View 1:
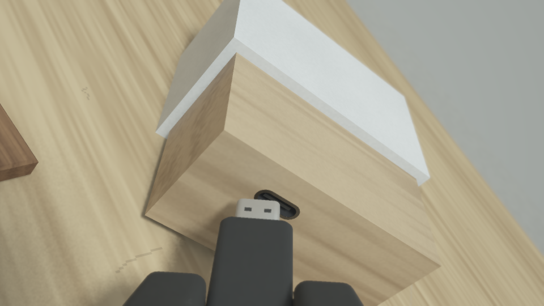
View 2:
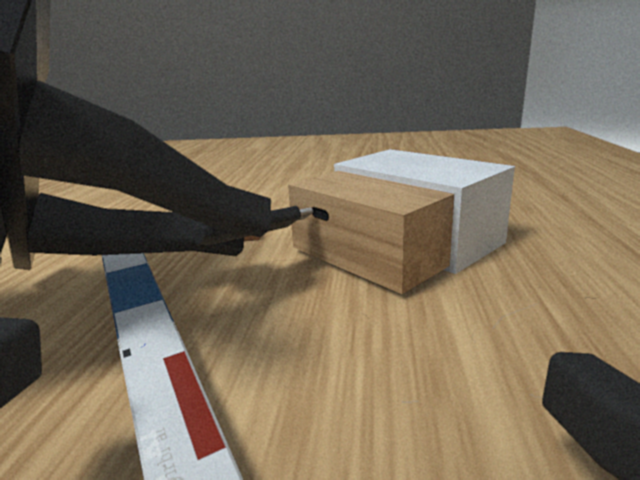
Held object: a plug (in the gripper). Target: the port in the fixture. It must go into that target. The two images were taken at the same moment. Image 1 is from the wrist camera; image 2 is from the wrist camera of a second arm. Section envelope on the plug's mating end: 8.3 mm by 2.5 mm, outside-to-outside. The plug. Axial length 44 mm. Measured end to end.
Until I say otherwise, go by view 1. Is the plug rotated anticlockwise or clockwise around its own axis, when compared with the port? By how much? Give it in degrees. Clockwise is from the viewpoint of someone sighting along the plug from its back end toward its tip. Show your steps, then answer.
Across its tip, its midline runs from (237, 202) to (279, 205)
Matched to the port, that would run from (241, 193) to (275, 214)
So it's rolled about 35° anticlockwise
Answer: 35° anticlockwise
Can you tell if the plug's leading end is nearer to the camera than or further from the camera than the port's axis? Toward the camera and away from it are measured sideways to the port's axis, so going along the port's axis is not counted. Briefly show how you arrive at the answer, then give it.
View 1: tip at (258, 203), port at (277, 204)
View 2: tip at (307, 213), port at (320, 213)
Let g be the gap along the axis, d the offset away from view 1's camera, and s the offset to the right in view 1
s ≈ -3.7 mm
In view 1 it looks -0.1 mm out along the axis: 0.71 g + 0.71 d + 0.02 s = -0.1
In view 2 it looks -1.8 mm across the axis (down is positive): 0.98 d - 0.2 s = -1.8
Solving: g = 2.6 mm, d = -2.6 mm
Answer: Nearer
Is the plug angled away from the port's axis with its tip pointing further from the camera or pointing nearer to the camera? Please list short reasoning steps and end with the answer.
If it were straight, the plug would be seen about 45° from end-on
It's seen about 39° from end-on
Its back end leans 45 - 39 = 6° nearer to the camera, so its tip points further from the camera
Answer: Further
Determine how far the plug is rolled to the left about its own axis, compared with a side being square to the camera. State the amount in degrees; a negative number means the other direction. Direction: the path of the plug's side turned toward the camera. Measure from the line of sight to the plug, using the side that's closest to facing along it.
1
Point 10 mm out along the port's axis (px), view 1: (276, 243)
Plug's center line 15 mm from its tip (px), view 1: (253, 260)
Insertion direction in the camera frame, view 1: [0.02, -0.63, 0.78]
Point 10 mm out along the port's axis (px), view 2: (299, 220)
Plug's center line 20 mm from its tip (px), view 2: (262, 222)
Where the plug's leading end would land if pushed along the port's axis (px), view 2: (312, 211)
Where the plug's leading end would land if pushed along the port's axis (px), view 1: (259, 194)
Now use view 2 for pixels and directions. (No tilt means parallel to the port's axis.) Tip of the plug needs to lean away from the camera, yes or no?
Yes
